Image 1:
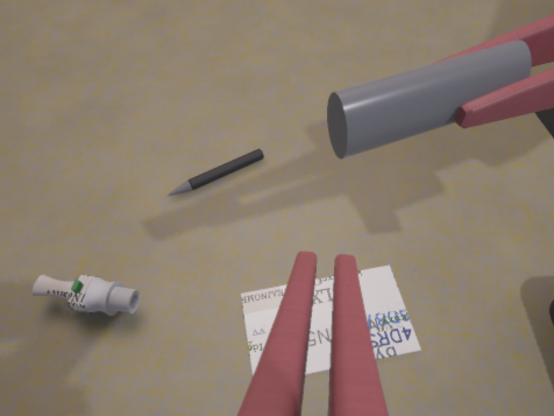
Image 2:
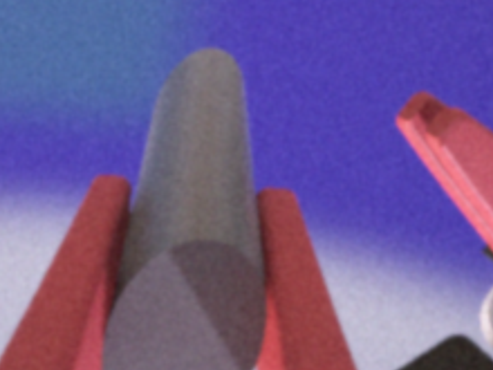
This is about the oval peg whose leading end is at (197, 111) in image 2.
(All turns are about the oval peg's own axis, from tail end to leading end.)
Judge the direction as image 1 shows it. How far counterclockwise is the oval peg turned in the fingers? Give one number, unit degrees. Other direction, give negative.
15

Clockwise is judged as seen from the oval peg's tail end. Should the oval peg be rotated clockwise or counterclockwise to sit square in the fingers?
counterclockwise
